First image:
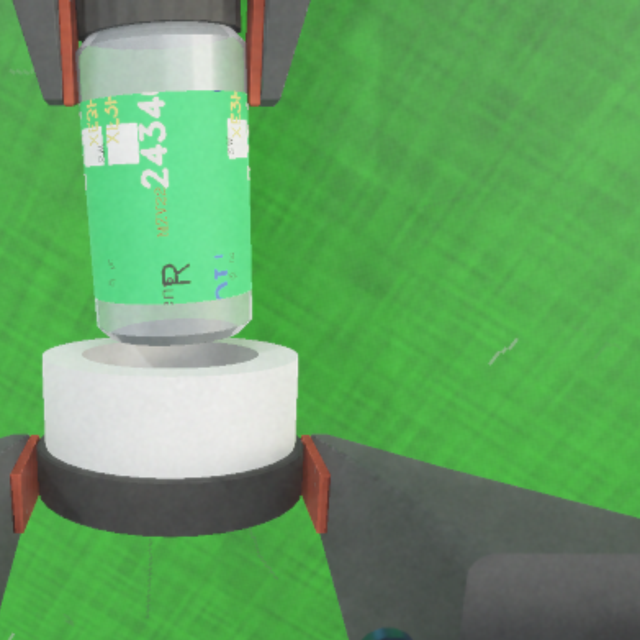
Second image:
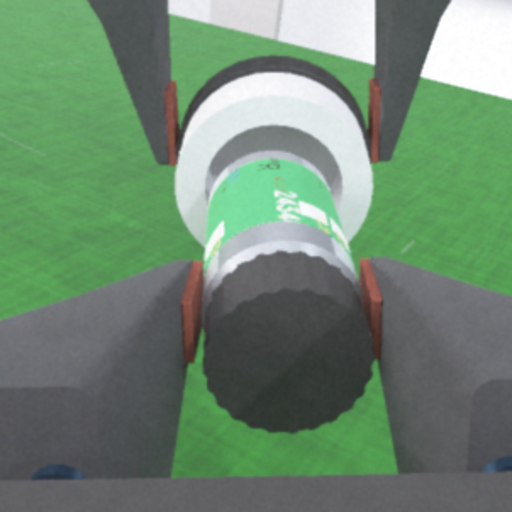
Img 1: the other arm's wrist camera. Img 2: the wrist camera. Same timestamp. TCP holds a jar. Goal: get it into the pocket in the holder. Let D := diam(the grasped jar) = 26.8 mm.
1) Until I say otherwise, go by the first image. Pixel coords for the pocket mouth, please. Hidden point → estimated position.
(170, 352)
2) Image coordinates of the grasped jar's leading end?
(175, 331)
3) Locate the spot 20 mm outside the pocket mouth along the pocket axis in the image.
(170, 233)
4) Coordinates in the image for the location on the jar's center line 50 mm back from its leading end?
(158, 13)
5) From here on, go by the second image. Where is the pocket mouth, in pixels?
(273, 189)
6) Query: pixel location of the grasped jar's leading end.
(270, 206)
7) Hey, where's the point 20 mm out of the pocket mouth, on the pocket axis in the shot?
(274, 234)
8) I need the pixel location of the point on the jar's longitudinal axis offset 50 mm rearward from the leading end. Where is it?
(285, 331)
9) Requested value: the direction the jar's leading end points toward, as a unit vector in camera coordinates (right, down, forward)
[-0.06, -0.39, 0.92]
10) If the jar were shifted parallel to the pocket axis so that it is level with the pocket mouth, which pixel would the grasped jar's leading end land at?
(270, 198)
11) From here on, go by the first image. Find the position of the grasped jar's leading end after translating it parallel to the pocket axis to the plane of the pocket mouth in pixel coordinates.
(175, 350)
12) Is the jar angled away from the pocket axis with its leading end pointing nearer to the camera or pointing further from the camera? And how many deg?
Further, 4°
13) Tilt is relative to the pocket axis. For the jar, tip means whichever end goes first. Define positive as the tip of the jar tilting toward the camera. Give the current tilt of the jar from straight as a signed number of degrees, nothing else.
-4
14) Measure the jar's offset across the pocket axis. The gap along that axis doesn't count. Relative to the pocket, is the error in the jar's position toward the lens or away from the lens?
Away from the lens
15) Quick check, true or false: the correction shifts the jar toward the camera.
True
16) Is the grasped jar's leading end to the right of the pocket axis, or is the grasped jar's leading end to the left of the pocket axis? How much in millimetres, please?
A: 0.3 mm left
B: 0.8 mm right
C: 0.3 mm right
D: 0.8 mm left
B
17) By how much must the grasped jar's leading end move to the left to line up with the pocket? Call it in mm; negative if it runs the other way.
0.8
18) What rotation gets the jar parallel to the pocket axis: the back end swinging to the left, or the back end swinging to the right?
Right
